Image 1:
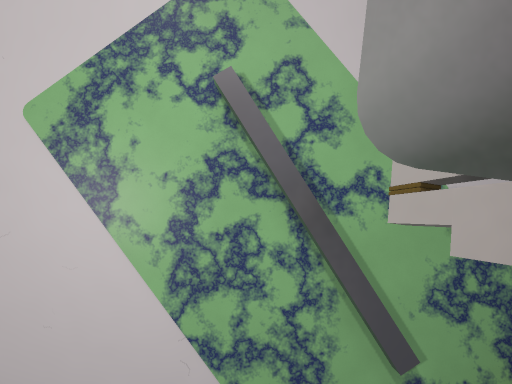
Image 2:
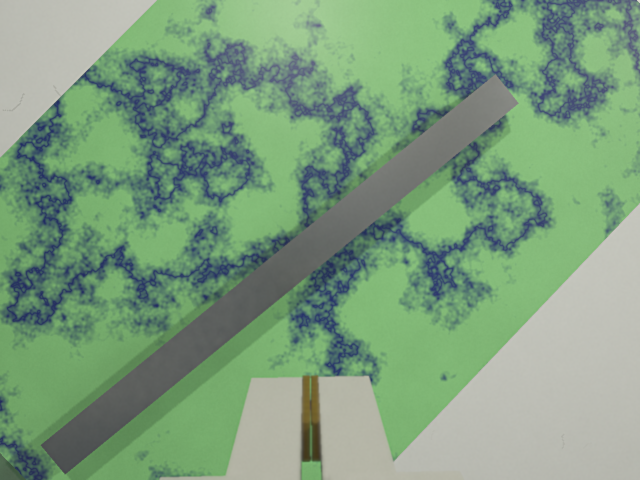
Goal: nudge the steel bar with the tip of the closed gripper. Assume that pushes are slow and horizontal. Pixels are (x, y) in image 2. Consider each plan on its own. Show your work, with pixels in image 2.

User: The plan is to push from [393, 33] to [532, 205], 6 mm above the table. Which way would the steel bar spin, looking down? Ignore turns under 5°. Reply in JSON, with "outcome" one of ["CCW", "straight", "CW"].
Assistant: Center of mass: [284, 270]
Looking along the push, its line passes 109 mm left of the center of mass.
Pushing on the left turns it clockwise.
Answer: {"outcome": "CW"}

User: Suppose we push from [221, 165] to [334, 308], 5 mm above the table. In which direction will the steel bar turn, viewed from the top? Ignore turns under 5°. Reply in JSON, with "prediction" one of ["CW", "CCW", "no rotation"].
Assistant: Center of mass: [284, 270]
Looking along the push, its line passes 7 mm left of the center of mass.
Pushing on the left turns it clockwise.
Answer: {"prediction": "CW"}
